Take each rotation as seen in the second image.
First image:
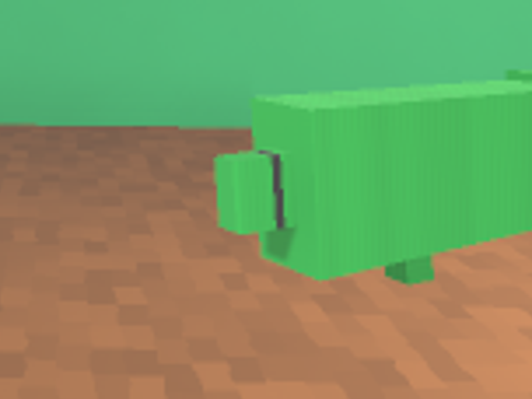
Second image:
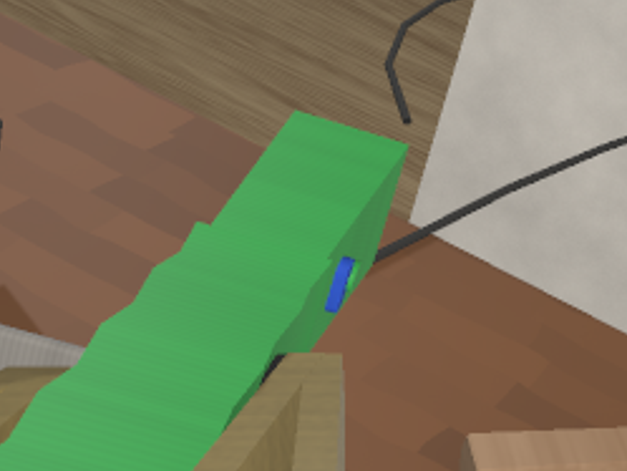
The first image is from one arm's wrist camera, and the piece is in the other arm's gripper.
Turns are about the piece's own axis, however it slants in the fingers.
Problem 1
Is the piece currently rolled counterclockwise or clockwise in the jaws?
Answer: clockwise
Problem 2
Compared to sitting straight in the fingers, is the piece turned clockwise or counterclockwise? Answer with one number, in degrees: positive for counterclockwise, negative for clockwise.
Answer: -18.0
